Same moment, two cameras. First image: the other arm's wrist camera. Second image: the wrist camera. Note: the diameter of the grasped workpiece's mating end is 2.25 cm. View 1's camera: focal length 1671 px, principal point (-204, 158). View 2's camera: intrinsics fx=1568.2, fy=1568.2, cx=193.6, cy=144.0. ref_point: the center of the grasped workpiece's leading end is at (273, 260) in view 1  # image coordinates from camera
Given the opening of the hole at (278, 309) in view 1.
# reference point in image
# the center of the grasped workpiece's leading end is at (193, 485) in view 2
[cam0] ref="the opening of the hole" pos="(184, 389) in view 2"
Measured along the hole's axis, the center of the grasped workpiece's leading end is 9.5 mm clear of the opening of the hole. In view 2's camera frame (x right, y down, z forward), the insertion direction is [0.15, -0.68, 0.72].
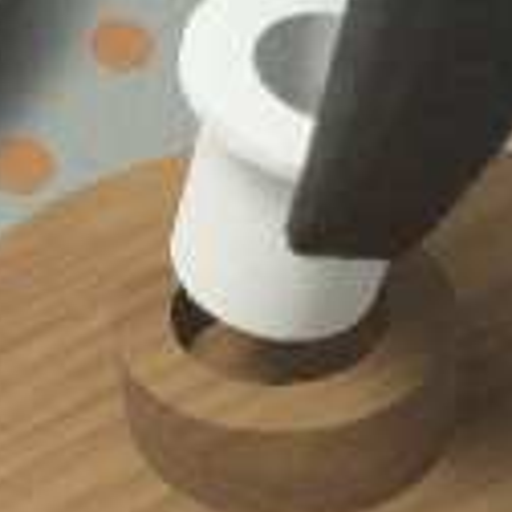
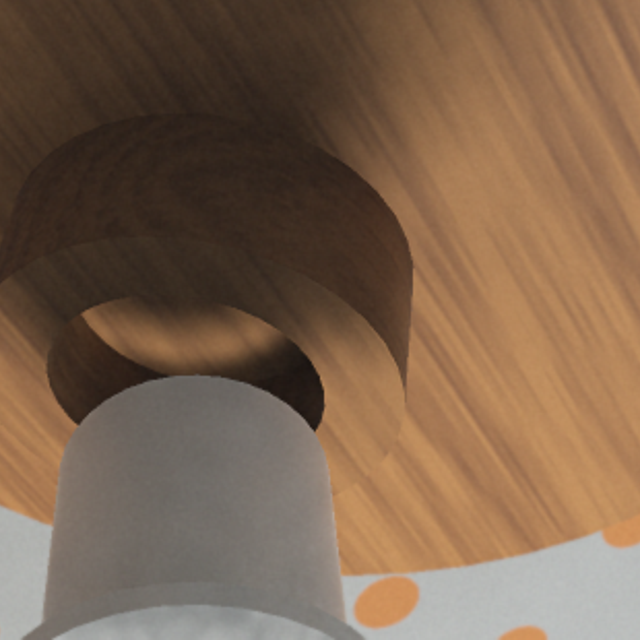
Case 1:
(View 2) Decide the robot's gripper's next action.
Swing the grasped workpiece's back end 7° left and 16° to the far side, pivoting on its leading end. Shift the grasped workpiece 2.3 mm left. Then slide it straight in.
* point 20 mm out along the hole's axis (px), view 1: (266, 173)
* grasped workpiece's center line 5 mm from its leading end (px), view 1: (283, 230)
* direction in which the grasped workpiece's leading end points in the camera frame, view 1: [-0.02, 0.70, 0.71]
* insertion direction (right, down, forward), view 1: [0.23, 0.79, 0.57]
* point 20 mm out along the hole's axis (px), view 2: (144, 591)
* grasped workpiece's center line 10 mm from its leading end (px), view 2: (193, 571)
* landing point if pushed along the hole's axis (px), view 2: (210, 394)
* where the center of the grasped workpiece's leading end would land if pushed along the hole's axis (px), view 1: (279, 323)
